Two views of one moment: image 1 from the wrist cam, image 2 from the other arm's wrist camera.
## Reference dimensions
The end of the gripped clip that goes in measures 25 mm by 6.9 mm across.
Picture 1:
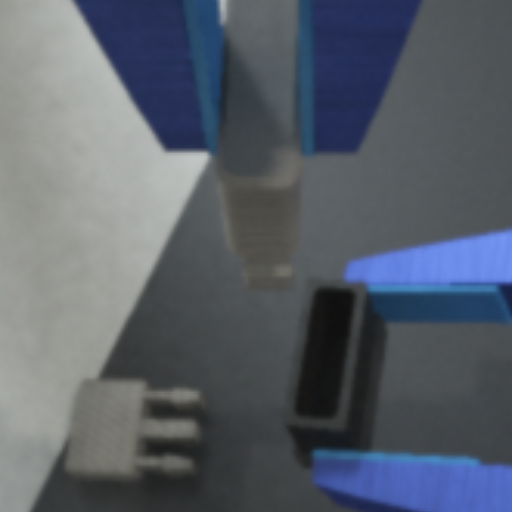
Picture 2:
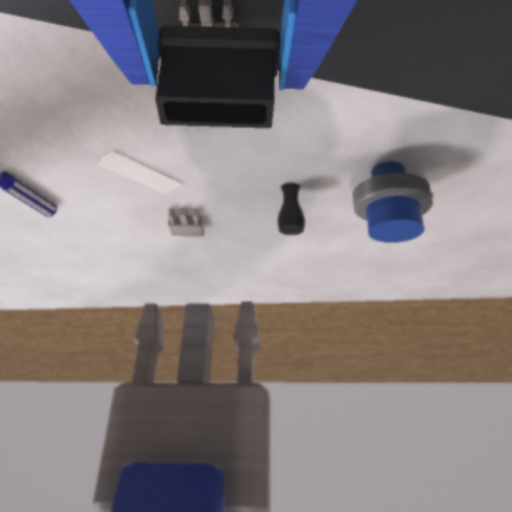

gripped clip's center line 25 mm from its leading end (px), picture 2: [188, 439]
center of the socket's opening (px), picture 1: [325, 351]
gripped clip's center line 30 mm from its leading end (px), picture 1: [263, 108]
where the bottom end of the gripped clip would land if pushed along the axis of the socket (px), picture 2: [215, 112]
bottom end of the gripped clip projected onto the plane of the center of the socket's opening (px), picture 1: [325, 351]
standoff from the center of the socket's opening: 51.8 mm

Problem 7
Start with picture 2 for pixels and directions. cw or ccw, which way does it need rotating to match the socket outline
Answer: cw
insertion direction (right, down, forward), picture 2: [0.04, -0.86, 0.51]
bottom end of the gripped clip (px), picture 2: [200, 309]

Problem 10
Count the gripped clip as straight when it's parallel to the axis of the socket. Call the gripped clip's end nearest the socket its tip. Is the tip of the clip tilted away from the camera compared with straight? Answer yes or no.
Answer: yes
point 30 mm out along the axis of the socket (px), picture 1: [297, 283]
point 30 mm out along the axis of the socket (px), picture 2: [207, 216]
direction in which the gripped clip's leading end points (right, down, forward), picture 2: [0.05, -0.77, 0.64]
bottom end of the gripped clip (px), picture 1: [272, 220]
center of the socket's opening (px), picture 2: [215, 113]

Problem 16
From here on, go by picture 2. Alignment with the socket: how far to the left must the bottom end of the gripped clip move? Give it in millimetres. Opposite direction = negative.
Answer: 0.0

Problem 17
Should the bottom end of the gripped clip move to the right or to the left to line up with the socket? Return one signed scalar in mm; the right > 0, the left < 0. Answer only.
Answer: 0.0

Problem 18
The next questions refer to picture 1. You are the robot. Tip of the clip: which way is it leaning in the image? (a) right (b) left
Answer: b
